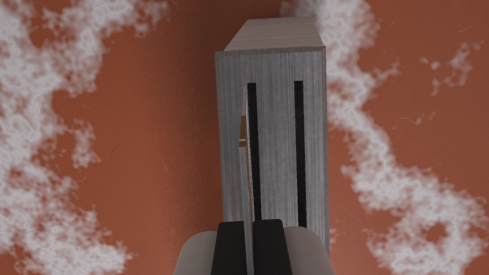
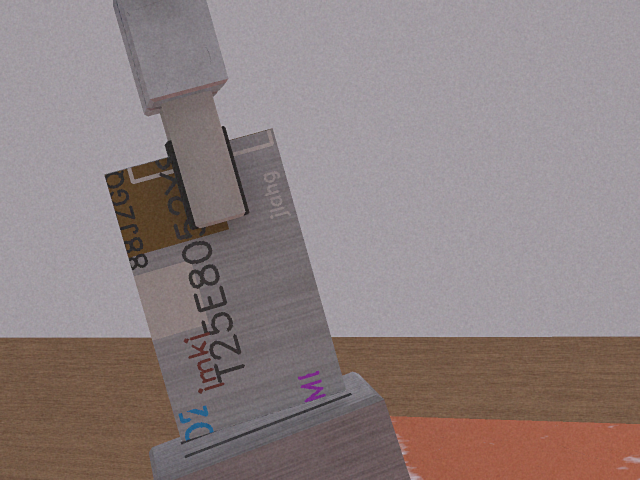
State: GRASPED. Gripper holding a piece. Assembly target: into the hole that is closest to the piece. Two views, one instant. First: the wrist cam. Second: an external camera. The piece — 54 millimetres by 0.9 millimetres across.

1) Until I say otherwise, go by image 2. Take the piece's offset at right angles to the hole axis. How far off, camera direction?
1 mm too close to the camera.

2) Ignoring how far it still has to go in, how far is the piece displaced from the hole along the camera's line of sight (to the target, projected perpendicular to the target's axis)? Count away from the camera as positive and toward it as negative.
-1 mm

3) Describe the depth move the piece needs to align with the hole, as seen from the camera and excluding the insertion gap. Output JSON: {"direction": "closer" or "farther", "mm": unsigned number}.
{"direction": "farther", "mm": 1}

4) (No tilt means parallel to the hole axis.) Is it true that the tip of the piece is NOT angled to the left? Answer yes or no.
no

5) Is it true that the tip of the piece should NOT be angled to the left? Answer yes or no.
yes

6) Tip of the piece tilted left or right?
Left

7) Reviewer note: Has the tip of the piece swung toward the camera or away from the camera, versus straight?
The tip has swung 6° toward the camera.

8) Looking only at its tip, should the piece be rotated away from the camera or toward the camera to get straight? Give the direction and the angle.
Away from the camera, 6°

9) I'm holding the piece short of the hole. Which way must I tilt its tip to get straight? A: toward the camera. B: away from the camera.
B
